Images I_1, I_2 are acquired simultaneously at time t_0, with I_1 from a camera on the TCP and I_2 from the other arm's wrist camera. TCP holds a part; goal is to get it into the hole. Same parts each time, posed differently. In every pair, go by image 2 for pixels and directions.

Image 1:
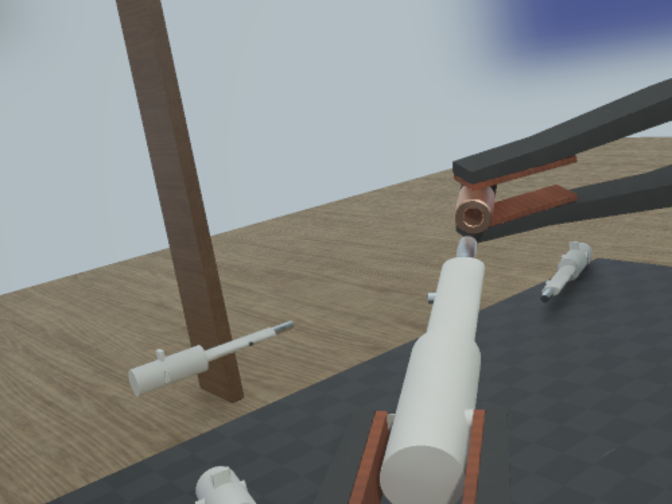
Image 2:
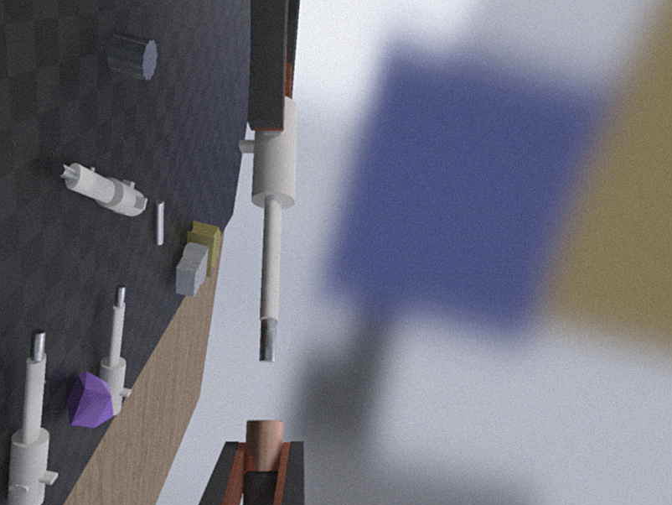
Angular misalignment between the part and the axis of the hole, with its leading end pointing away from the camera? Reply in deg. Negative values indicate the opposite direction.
0
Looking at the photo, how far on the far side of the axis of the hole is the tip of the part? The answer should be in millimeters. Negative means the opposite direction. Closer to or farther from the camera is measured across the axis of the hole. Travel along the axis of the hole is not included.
0.0
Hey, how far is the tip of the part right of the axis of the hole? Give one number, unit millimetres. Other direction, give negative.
0.0
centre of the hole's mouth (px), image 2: (265, 420)
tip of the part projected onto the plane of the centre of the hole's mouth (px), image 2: (265, 420)
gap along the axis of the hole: 17.8 mm

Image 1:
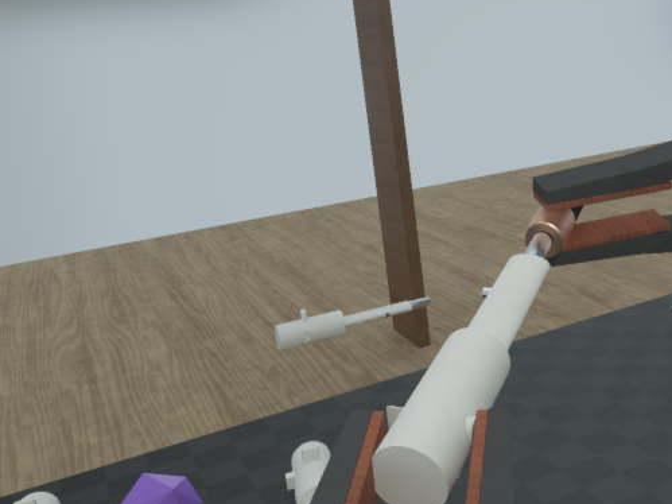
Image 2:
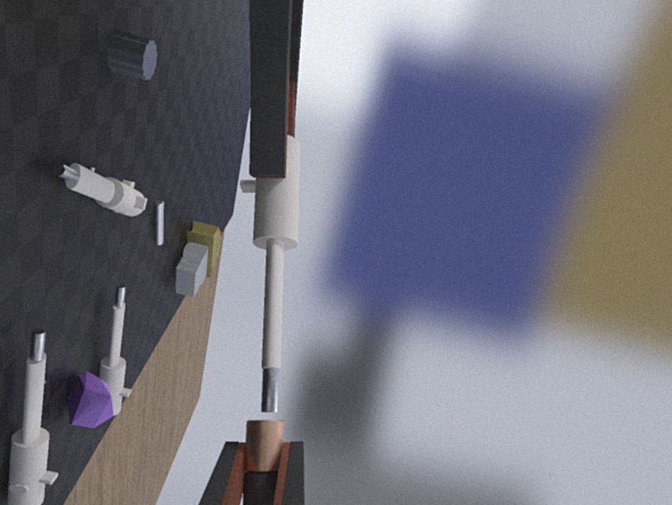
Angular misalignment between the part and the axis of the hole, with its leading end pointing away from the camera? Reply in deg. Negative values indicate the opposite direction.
0
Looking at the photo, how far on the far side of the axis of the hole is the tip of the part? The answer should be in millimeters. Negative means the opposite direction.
-0.6
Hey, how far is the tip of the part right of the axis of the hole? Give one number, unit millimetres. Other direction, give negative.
1.2
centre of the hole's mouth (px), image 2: (265, 420)
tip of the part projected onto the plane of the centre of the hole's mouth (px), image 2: (269, 420)
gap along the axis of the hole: 2.3 mm

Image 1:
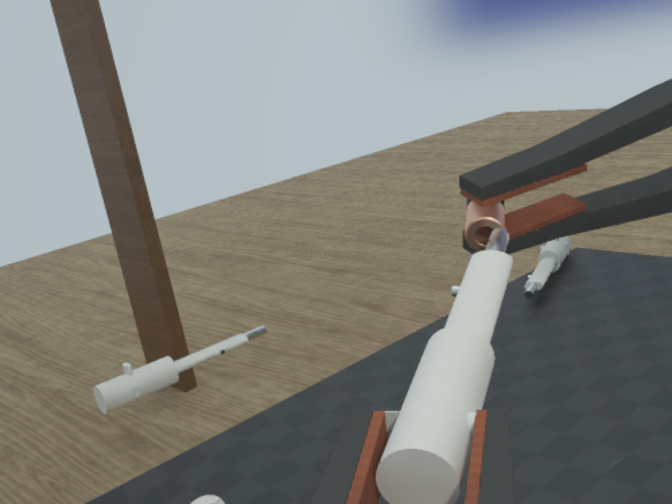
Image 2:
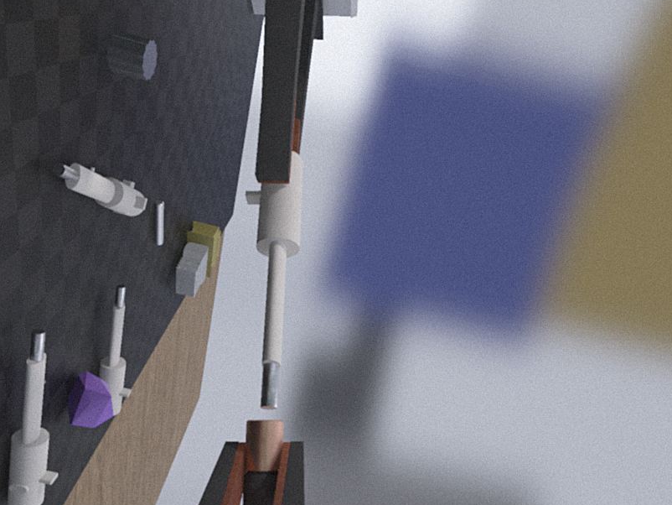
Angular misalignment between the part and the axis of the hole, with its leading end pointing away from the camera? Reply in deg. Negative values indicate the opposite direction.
-10
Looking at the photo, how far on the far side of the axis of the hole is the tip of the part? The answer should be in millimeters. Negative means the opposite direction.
-4.2
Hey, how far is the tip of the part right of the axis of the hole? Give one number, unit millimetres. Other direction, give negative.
1.0
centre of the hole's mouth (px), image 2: (265, 420)
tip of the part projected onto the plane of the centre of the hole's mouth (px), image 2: (268, 419)
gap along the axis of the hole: 3.4 mm

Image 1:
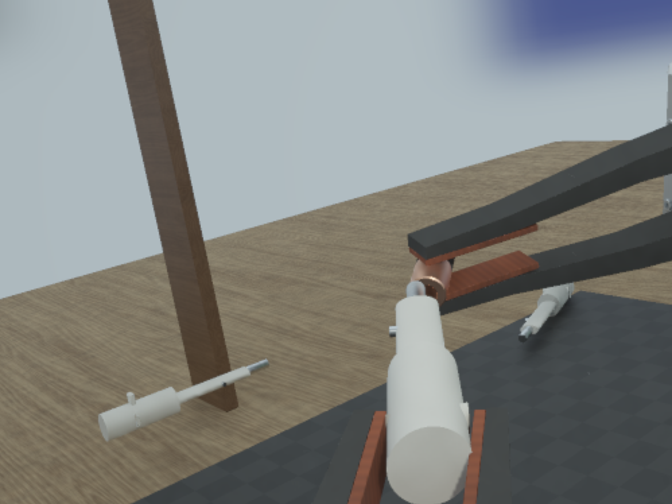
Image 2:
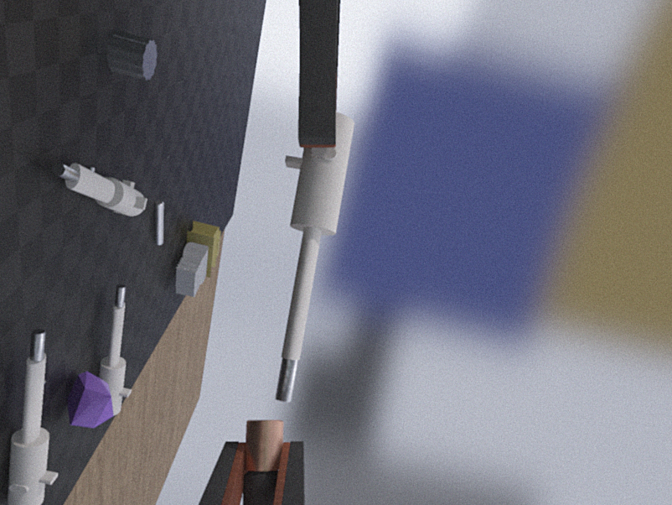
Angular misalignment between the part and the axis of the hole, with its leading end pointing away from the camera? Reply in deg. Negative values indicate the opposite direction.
11
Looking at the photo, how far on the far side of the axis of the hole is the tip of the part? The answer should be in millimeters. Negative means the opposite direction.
1.4
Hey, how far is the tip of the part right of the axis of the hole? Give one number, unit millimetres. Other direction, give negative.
5.3
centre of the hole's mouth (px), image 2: (265, 420)
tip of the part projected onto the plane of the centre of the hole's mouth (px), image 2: (282, 420)
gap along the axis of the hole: 6.0 mm
